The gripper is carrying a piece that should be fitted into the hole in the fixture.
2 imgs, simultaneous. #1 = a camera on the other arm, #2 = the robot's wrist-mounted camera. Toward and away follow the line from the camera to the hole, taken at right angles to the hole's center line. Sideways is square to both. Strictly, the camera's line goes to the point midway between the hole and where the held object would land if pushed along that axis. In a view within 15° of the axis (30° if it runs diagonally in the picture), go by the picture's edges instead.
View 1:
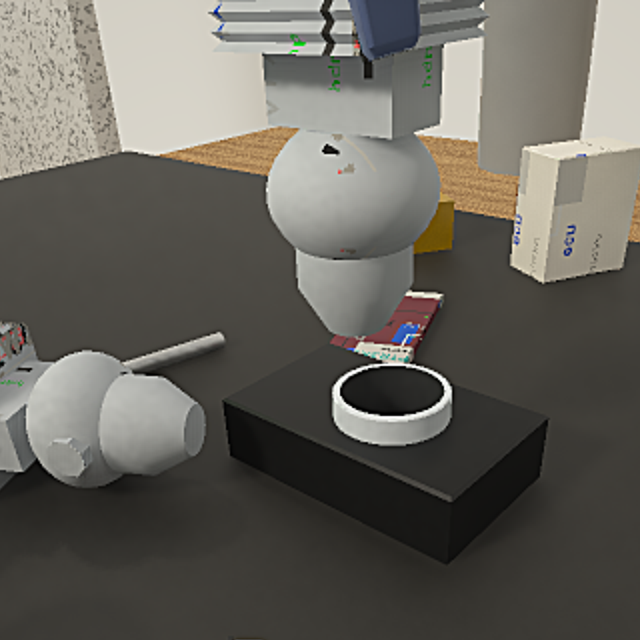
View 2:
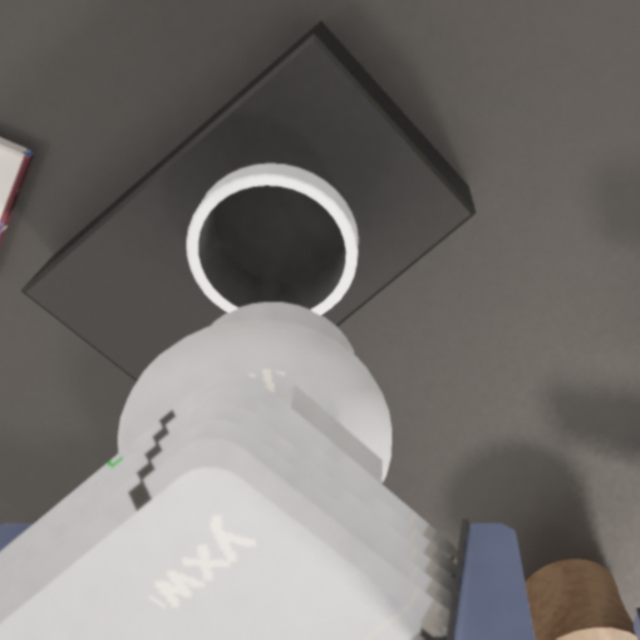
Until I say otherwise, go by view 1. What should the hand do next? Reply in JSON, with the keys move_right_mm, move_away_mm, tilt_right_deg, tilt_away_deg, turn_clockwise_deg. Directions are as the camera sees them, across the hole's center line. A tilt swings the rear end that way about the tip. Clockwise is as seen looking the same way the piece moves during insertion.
{"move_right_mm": 9.8, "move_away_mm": 5.4, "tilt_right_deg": 0, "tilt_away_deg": 0, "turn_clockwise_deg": 0}
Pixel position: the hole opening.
(391, 389)
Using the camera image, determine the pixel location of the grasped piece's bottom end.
(355, 324)
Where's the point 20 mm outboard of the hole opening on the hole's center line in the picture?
(392, 324)
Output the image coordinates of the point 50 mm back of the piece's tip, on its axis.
(351, 118)
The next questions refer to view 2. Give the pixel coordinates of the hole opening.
(273, 253)
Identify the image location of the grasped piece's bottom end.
(282, 345)
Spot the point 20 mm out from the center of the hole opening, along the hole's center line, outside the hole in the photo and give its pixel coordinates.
(261, 290)
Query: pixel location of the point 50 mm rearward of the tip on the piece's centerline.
(246, 502)
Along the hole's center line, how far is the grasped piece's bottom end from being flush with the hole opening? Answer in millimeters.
22.6 mm
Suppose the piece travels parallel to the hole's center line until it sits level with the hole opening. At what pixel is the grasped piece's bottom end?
(293, 298)
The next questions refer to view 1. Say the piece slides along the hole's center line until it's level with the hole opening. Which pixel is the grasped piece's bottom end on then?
(357, 399)
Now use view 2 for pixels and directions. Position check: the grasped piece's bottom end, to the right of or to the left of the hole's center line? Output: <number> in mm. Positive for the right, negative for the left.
+6.4
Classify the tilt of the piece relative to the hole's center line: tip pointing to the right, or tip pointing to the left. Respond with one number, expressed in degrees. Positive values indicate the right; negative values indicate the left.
0
